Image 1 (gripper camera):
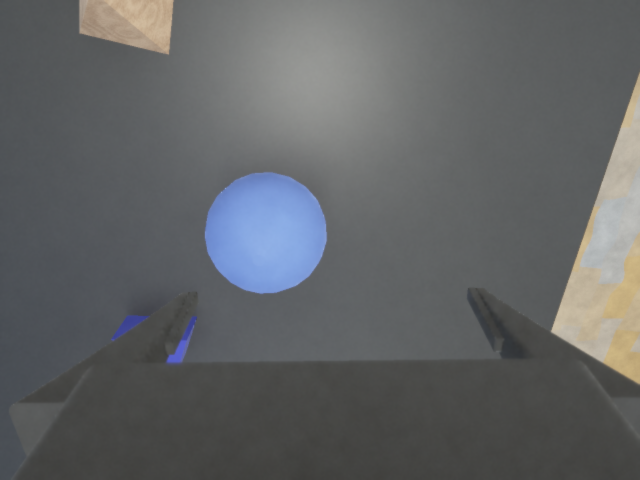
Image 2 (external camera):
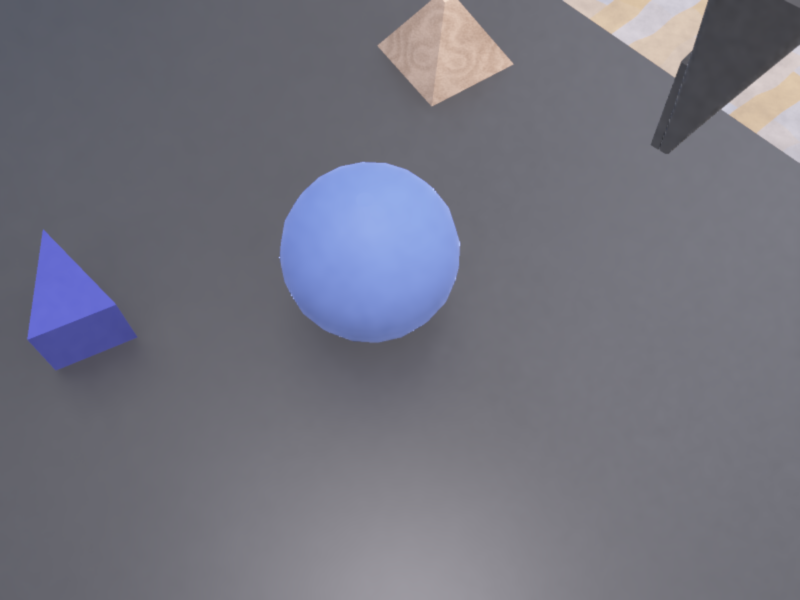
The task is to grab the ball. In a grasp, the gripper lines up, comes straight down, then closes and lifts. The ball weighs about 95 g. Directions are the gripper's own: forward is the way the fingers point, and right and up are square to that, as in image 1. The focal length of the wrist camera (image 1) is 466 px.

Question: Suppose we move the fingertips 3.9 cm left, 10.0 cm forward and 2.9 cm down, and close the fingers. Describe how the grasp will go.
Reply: It's held firmly, and lifts cleanly.
